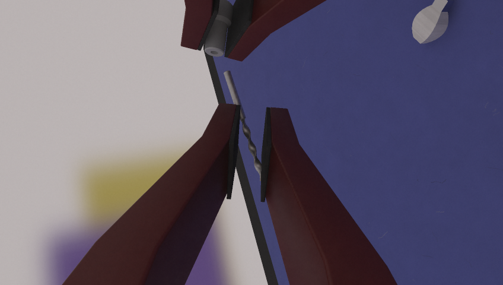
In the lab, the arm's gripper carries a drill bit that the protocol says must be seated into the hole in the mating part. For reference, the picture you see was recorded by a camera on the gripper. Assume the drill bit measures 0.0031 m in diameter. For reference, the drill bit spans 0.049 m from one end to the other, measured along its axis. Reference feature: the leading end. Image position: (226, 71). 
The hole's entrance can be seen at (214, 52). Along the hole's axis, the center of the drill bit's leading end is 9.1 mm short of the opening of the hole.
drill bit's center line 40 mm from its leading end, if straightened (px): (215, 163)
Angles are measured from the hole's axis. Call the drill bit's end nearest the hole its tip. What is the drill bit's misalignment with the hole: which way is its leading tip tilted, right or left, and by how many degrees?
Left, 25 degrees
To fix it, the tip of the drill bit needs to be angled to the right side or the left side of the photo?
It needs to be angled to the right side.
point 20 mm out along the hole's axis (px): (208, 95)
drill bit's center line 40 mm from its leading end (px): (255, 159)
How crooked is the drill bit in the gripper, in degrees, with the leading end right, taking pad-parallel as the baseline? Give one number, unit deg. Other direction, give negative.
-23
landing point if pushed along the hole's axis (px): (229, 52)
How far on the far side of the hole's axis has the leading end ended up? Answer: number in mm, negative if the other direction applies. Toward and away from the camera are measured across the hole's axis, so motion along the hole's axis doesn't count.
-3.2
